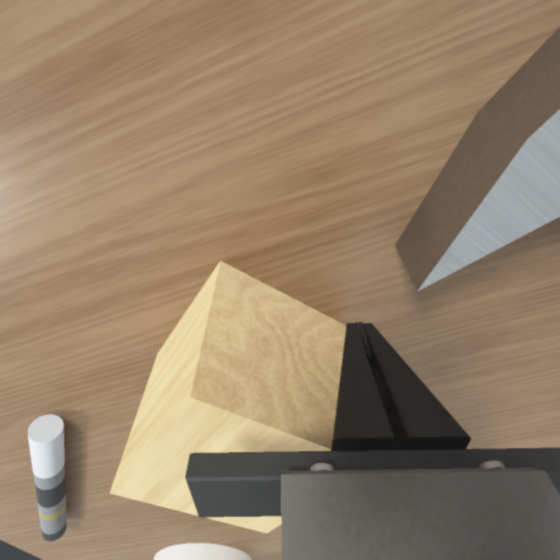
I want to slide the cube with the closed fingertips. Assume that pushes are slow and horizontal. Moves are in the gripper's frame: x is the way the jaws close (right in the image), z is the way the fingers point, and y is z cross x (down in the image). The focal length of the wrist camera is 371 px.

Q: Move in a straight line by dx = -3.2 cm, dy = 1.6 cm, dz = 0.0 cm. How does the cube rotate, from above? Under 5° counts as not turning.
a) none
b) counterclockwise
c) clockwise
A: b

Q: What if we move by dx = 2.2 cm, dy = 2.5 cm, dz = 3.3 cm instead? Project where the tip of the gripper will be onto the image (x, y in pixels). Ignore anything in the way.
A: (387, 317)

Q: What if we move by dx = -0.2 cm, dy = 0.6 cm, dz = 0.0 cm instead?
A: (348, 342)
